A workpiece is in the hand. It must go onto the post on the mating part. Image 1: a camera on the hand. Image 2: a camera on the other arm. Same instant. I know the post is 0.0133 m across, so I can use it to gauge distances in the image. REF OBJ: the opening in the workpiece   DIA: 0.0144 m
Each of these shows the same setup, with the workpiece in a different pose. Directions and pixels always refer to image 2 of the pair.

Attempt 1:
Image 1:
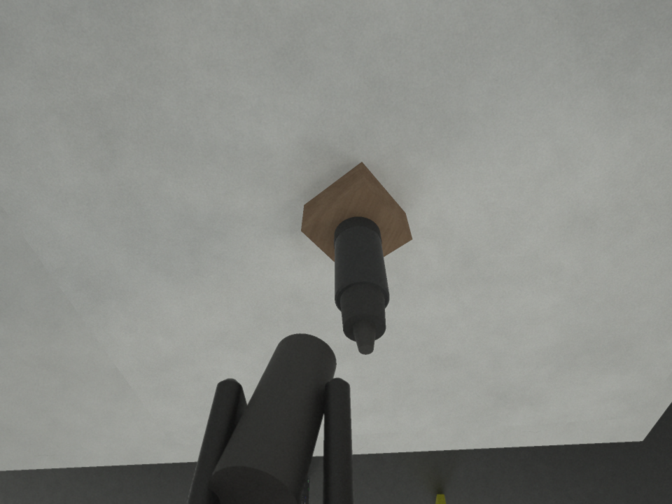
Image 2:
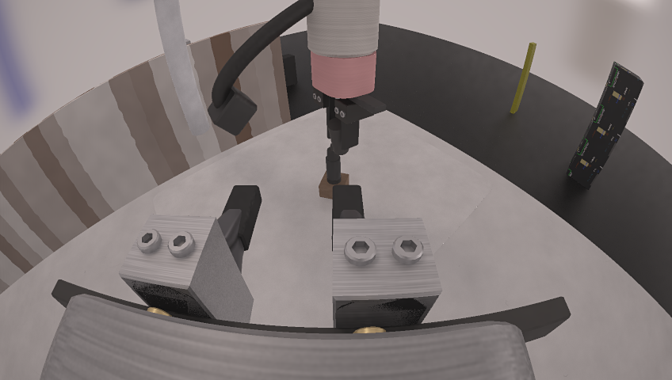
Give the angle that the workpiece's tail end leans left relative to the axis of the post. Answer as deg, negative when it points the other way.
6
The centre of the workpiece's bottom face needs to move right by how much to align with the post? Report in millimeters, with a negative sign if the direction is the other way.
-9.0
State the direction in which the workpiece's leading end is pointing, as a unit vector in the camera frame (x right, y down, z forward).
[0.13, 0.48, 0.87]

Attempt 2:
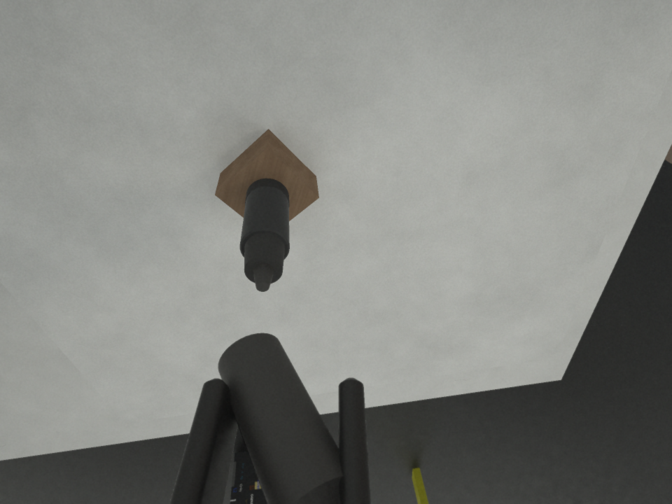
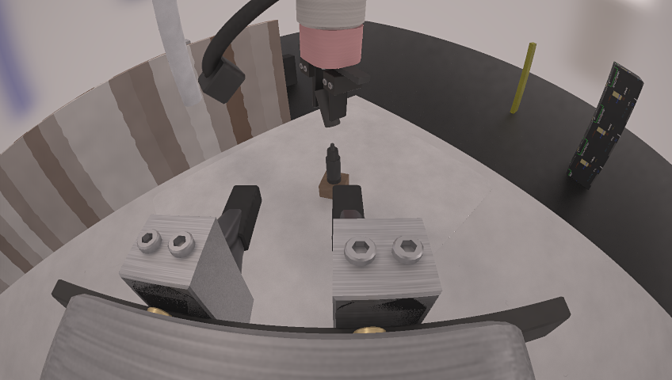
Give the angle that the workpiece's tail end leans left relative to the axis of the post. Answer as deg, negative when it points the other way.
12
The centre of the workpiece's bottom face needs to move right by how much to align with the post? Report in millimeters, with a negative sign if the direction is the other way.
-1.4
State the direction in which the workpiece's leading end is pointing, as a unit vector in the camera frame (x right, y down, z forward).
[0.26, 0.87, 0.42]

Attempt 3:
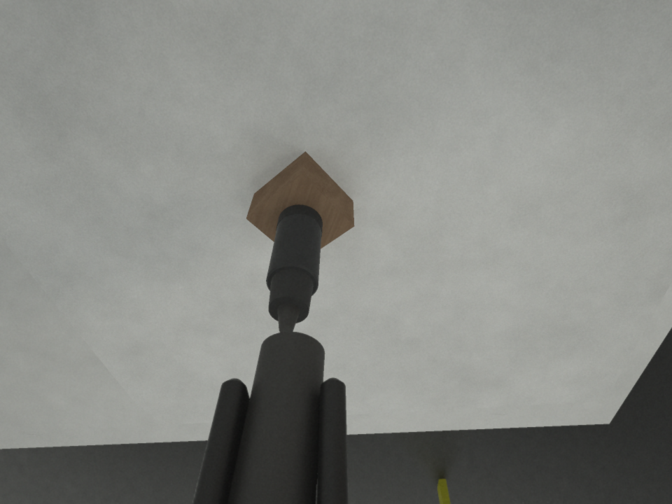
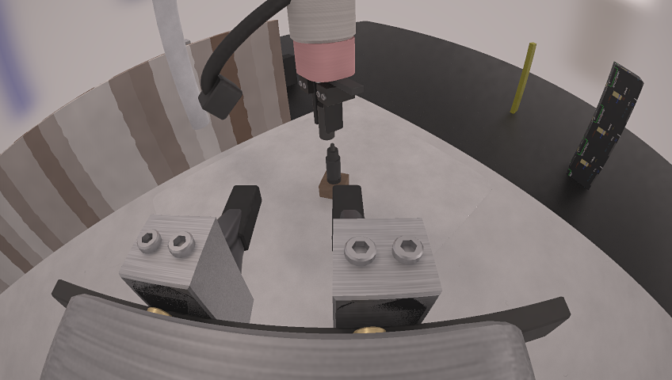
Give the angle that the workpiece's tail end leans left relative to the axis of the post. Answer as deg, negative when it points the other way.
-1
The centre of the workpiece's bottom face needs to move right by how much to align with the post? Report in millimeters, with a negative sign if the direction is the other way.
5.0
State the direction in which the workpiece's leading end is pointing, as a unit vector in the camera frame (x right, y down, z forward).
[0.02, 0.70, 0.72]

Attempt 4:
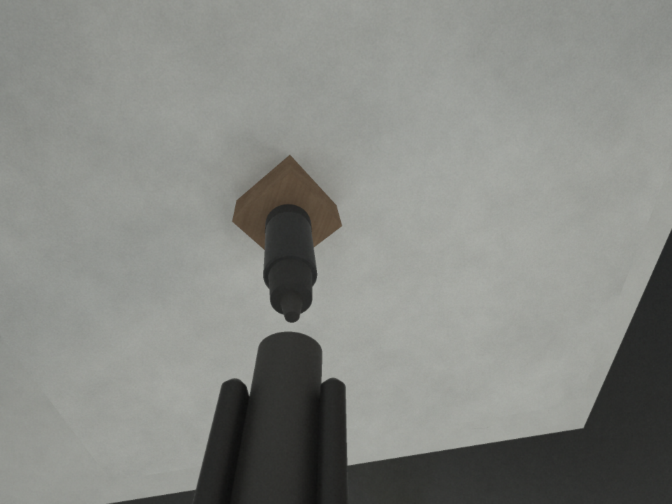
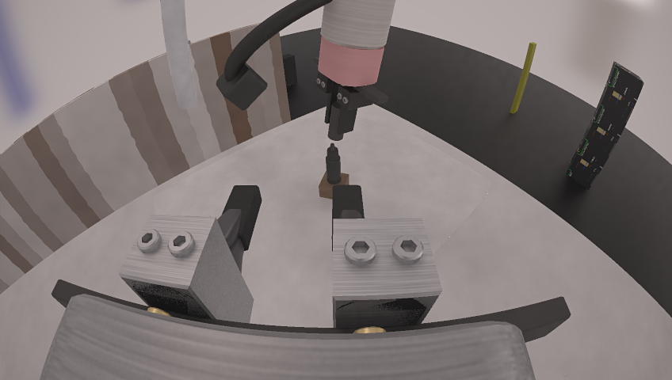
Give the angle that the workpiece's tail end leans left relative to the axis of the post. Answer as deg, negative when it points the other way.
-9
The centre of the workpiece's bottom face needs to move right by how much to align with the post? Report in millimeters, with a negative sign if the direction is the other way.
-3.7
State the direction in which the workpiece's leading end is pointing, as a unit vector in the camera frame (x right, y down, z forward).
[-0.13, 0.68, 0.72]
